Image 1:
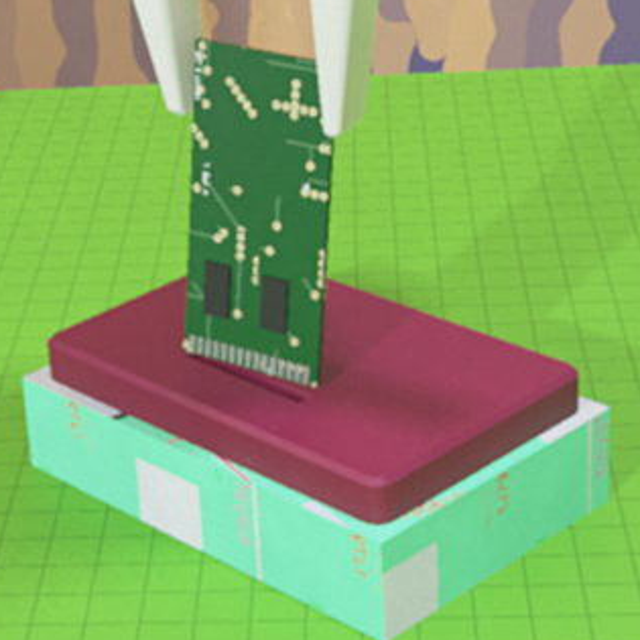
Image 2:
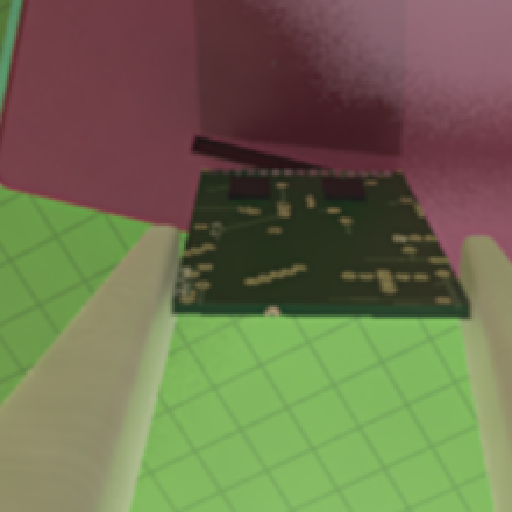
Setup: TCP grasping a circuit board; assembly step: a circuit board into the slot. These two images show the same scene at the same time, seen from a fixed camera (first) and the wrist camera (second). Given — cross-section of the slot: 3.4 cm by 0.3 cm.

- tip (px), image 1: (250, 367)
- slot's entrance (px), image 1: (246, 375)
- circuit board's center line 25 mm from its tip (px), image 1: (256, 254)
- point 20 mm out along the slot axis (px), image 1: (241, 288)
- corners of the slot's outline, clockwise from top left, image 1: (186, 354), (196, 349), (310, 396), (299, 401)
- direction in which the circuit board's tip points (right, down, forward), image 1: [-0.03, 0.95, 0.31]
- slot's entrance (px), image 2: (293, 168)
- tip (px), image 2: (301, 174)
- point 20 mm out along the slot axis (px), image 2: (291, 212)
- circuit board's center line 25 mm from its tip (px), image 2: (307, 212)
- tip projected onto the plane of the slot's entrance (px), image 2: (301, 169)
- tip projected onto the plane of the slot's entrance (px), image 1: (251, 377)
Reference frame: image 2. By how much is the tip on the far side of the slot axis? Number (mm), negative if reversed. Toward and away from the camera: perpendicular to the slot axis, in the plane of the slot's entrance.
0
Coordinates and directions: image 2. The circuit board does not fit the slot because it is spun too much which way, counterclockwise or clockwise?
counterclockwise
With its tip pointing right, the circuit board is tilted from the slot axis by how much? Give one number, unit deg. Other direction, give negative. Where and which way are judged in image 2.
-2
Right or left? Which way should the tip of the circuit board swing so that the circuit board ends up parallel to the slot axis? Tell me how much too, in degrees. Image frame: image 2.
right, 2°
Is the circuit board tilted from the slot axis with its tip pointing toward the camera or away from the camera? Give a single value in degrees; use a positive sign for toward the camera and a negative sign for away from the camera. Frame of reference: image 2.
-7
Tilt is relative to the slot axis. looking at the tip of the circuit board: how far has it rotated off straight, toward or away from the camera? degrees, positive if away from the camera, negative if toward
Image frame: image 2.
+7°
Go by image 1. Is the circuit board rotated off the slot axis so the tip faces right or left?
left
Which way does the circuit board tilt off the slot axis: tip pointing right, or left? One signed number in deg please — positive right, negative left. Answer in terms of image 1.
-6
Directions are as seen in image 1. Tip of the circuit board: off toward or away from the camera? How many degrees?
Toward, 5°
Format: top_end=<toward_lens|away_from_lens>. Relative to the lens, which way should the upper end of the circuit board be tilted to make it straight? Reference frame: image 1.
top_end=toward_lens
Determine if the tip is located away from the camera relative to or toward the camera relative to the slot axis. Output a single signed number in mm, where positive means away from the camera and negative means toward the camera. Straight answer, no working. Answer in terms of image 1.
-1
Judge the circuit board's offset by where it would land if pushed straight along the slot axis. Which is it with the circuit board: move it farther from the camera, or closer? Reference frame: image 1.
Move it farther from the camera, 1 mm.
